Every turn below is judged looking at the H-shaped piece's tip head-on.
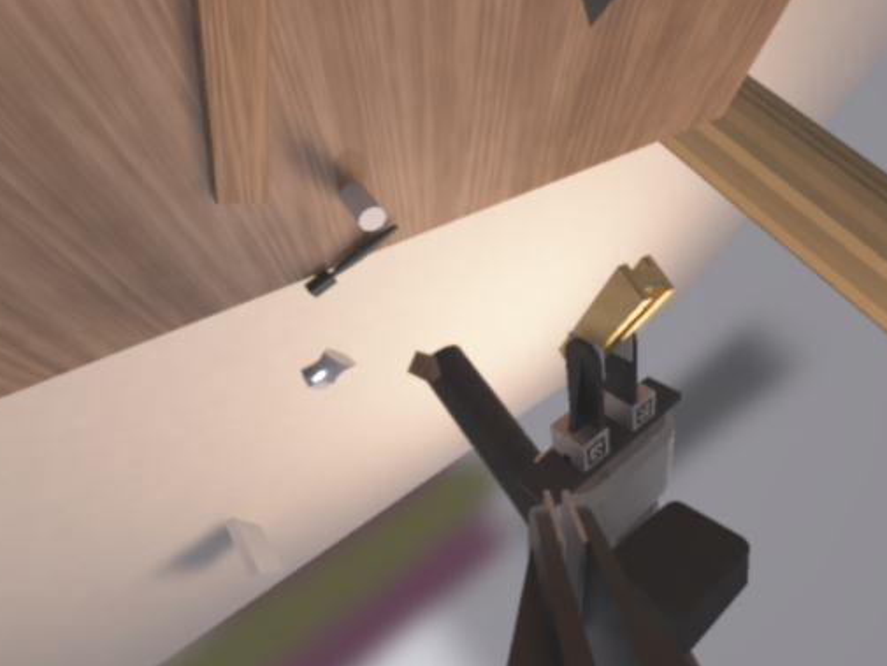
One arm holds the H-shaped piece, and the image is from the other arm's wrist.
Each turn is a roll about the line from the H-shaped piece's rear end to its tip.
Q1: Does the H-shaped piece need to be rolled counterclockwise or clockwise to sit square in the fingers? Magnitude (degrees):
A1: Counterclockwise, 7 degrees
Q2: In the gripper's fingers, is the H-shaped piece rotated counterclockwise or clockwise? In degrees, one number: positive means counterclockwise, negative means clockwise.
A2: -7
